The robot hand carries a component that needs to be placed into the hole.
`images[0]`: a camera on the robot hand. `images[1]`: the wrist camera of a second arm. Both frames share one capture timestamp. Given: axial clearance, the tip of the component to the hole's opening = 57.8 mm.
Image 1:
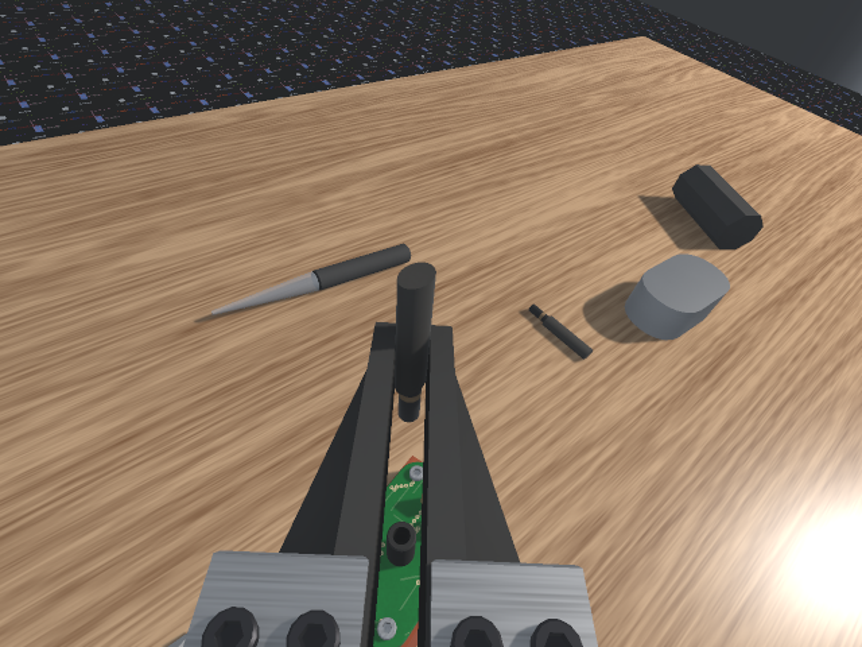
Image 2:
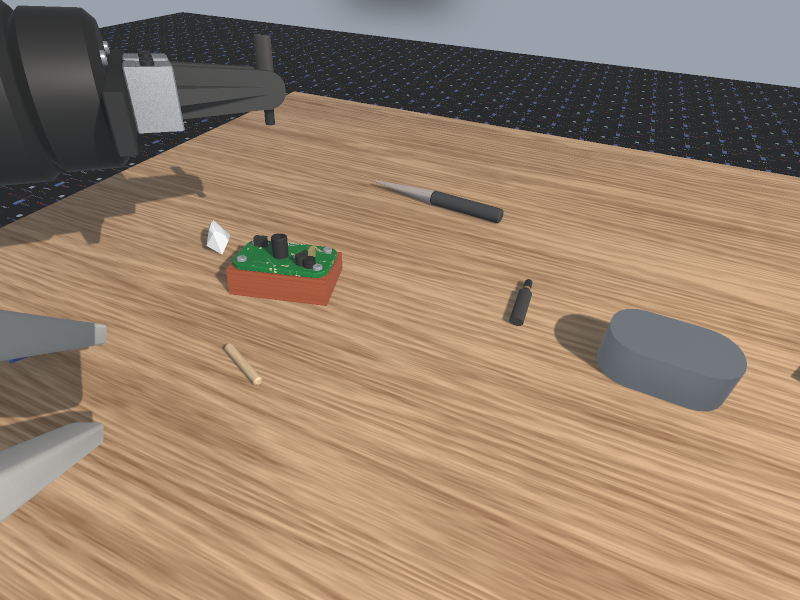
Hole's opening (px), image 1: x=401, y=535
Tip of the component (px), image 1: x=408, y=413
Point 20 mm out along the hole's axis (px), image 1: x=403, y=503
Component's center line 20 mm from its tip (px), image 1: x=412, y=348
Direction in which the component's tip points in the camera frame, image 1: [-0.06, 0.73, 0.68]
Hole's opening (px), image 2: x=278, y=236
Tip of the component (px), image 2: x=270, y=124
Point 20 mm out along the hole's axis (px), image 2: x=275, y=200
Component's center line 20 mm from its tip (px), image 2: x=265, y=78
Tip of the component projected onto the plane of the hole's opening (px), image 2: x=280, y=236
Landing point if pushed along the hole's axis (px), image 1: x=401, y=531
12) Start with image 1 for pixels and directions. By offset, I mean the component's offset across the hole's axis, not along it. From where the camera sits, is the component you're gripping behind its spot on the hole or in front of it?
Behind
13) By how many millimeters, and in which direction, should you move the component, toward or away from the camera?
1.1 mm toward the camera
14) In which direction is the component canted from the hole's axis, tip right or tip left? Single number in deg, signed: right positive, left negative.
0
